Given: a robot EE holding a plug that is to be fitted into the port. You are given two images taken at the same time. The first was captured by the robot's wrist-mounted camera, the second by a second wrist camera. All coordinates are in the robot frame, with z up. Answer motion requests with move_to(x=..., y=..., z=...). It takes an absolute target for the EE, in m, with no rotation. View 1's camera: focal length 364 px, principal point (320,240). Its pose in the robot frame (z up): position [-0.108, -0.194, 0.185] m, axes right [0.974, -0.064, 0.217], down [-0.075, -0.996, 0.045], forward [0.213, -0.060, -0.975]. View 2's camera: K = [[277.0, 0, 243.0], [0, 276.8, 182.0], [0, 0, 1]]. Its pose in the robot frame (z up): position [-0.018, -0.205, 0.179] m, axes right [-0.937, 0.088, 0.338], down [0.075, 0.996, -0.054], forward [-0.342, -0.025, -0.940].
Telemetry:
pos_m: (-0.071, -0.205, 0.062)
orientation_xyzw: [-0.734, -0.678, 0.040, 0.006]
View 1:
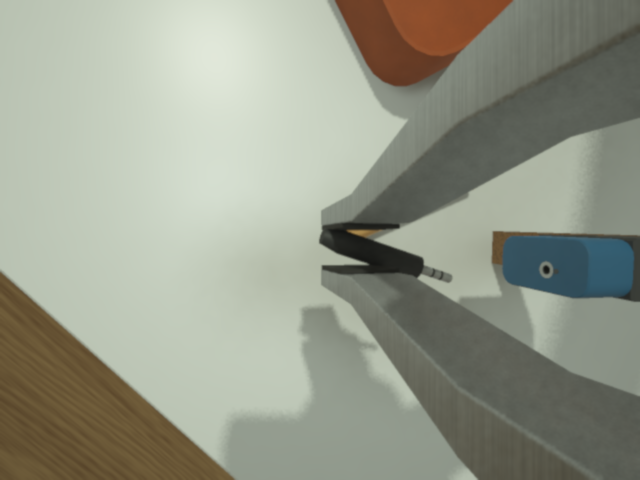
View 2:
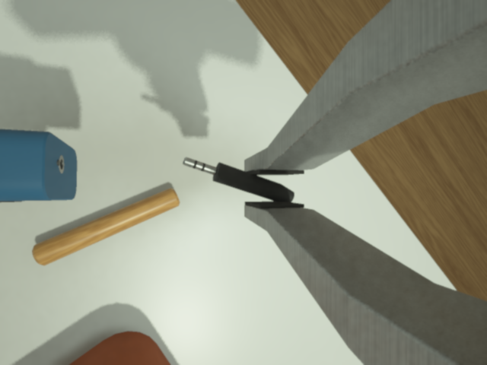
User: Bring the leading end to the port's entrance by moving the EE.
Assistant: move_to(x=-0.028, y=-0.206, z=0.061)
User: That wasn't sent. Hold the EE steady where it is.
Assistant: move_to(x=-0.071, y=-0.205, z=0.062)
